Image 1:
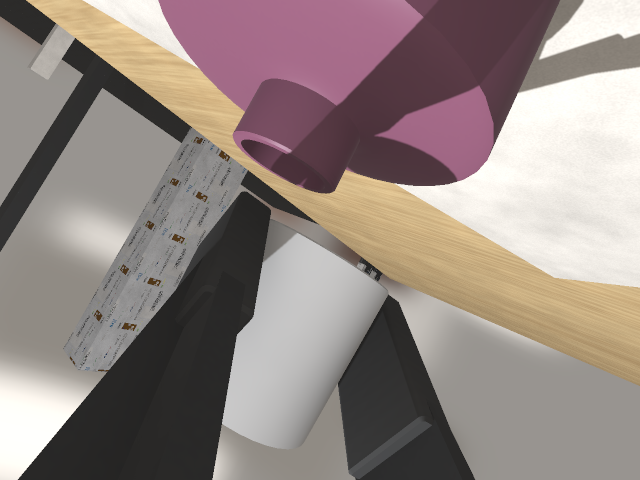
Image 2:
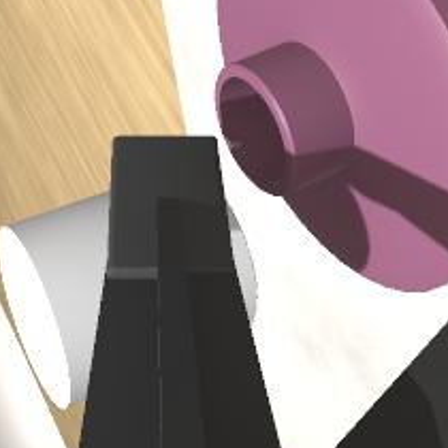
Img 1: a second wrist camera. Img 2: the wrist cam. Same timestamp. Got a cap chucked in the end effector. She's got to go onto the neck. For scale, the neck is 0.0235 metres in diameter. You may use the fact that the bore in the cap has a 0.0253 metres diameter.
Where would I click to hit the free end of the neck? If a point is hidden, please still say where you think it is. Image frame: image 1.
[283, 166]
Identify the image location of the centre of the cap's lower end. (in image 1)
[326, 255]
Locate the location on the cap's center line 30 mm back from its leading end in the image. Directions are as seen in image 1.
[246, 388]
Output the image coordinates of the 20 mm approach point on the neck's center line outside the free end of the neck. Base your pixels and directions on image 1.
[236, 253]
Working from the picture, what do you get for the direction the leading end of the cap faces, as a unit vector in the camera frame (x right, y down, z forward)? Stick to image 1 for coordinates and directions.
[0.52, -0.85, 0.12]
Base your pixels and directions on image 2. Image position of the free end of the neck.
[251, 131]
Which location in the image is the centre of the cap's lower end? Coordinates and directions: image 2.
[210, 247]
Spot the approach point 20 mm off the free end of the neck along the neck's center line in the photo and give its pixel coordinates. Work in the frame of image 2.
[146, 176]
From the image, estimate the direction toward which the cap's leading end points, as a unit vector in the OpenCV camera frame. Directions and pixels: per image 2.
[0.89, -0.27, 0.38]
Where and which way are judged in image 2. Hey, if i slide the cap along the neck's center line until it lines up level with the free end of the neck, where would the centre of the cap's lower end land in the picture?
[271, 218]
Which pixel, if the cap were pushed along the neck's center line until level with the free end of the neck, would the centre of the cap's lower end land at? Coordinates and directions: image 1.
[353, 202]
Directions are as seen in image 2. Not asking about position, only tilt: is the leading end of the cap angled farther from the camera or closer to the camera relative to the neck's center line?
farther
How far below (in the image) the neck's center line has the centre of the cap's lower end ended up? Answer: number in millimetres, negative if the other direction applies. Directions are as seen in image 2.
15
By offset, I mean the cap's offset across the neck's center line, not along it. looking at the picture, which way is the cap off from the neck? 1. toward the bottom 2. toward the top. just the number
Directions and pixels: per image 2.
1
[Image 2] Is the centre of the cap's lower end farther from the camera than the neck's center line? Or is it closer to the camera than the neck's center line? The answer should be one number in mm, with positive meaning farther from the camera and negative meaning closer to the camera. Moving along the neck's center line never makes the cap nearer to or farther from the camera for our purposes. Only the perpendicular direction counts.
7
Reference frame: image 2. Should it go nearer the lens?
Yes
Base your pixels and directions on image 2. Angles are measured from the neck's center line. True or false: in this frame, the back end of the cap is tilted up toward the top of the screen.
True
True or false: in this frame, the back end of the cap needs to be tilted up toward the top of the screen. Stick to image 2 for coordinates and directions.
False
